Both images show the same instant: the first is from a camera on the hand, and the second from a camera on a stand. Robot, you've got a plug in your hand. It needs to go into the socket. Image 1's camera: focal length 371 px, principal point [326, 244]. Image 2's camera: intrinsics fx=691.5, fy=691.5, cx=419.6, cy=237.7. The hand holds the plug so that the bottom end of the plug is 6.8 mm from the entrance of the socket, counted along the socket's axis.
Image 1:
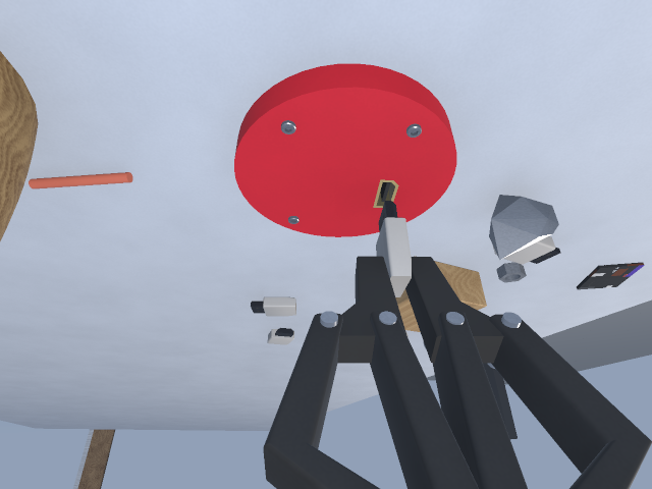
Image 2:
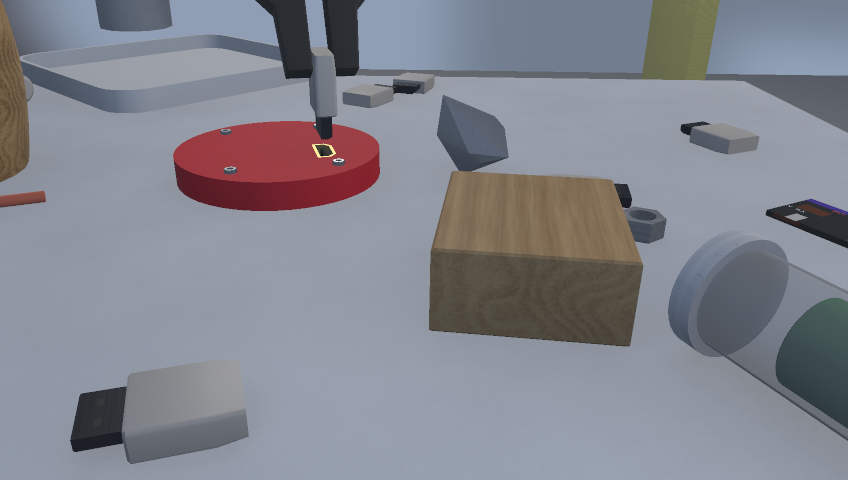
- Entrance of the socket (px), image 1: [386, 194]
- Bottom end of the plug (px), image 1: [387, 211]
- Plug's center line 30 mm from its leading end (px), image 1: [395, 285]
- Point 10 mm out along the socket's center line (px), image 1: [388, 216]
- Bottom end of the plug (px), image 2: [324, 134]
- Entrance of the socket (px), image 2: [324, 150]
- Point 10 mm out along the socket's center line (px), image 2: [323, 124]
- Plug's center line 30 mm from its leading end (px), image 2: [320, 53]
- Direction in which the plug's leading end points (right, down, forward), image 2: [-0.01, 0.91, 0.42]
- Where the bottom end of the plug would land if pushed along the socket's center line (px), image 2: [325, 151]
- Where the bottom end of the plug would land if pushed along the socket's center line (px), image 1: [385, 197]
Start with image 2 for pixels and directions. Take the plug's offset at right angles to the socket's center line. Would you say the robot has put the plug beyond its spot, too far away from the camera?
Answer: No
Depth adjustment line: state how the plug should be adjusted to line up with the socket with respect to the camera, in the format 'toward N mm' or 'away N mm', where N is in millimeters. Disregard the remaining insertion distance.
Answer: away 1.6 mm
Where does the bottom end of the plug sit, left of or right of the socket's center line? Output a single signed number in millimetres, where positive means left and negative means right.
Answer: -0.4
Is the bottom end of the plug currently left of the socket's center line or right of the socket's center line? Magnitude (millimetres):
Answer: Right, 0.4 mm
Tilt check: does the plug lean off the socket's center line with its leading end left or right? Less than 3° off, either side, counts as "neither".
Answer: neither
